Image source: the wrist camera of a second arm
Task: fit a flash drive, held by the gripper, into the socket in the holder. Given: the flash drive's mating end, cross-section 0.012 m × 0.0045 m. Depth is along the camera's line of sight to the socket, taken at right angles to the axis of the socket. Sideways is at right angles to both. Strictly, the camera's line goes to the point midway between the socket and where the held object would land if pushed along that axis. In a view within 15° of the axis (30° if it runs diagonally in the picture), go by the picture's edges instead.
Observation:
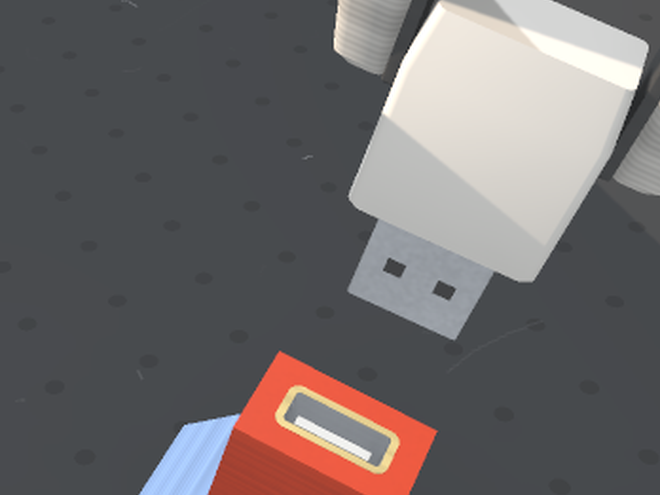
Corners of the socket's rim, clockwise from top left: (297, 391), (392, 439), (378, 468), (282, 418)
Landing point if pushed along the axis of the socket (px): (343, 428)
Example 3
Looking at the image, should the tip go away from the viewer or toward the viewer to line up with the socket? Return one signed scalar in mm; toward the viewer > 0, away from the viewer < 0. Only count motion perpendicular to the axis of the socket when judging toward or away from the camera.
0.5
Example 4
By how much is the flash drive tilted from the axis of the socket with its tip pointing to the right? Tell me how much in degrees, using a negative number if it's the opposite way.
0
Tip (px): (406, 303)
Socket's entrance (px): (337, 429)
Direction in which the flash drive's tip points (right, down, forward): [-0.22, 0.59, 0.78]
